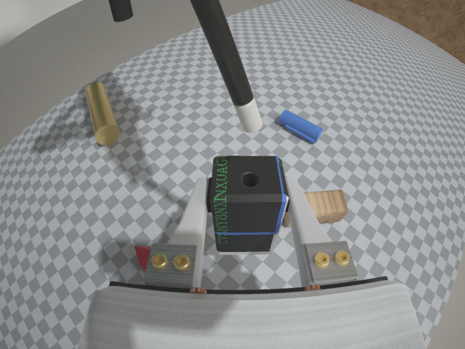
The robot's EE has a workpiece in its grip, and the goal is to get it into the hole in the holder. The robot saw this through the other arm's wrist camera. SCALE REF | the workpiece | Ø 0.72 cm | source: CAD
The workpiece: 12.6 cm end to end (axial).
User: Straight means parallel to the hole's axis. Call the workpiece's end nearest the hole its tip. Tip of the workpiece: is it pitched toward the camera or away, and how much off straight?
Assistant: Away, 4°
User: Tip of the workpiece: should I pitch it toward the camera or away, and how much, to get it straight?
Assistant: Toward, 4°
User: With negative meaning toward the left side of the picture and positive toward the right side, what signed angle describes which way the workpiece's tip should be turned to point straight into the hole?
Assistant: -18°
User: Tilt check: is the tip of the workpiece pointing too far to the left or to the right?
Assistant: right
